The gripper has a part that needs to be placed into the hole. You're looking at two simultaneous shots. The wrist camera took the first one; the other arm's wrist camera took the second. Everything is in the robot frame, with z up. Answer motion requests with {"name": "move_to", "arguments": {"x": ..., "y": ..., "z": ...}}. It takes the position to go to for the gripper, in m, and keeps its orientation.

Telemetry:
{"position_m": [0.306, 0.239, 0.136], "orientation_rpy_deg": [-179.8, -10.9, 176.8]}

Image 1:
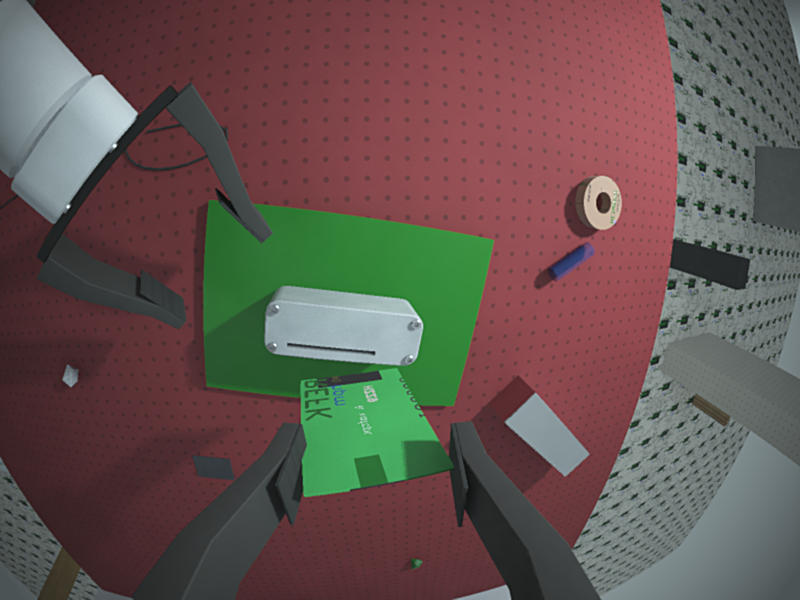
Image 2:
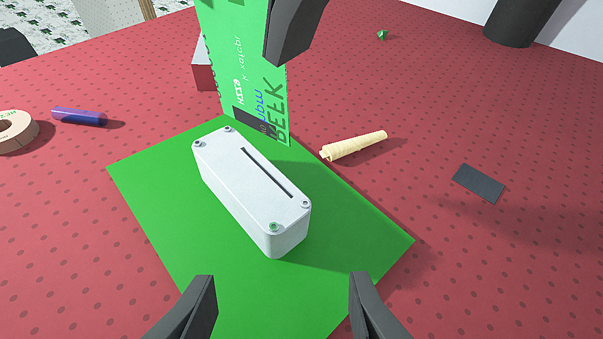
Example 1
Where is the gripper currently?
[0.306, 0.239, 0.136]
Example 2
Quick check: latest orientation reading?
[-179.8, -10.9, 176.8]
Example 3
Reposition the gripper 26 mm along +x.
{"name": "move_to", "arguments": {"x": 0.332, "y": 0.239, "z": 0.136}}
